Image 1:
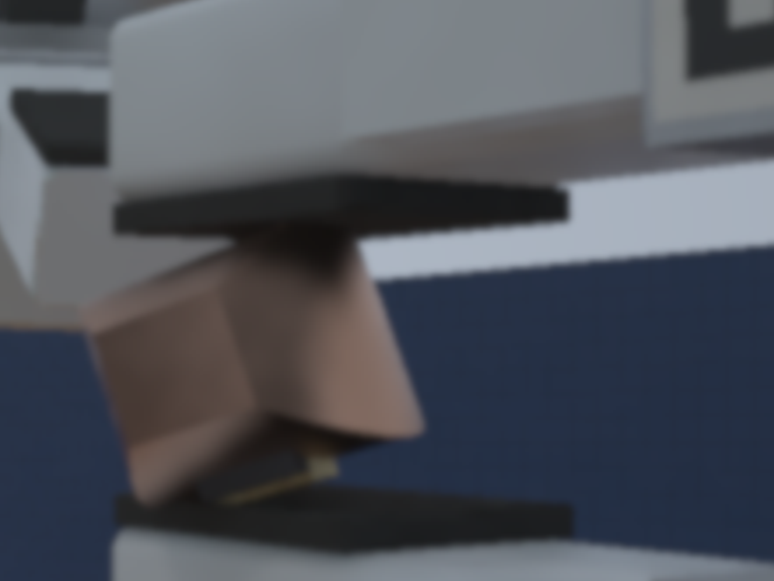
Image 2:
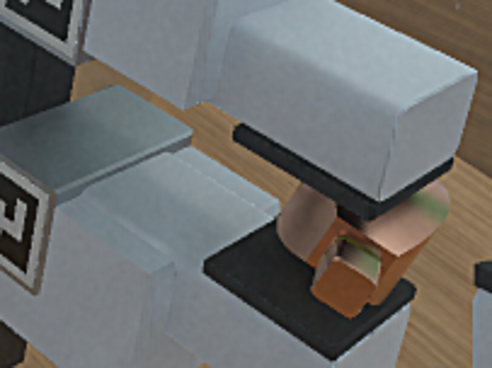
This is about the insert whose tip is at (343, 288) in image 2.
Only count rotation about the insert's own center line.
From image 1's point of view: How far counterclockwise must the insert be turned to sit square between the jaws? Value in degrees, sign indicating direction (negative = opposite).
-18

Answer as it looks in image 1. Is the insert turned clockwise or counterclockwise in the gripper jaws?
counterclockwise
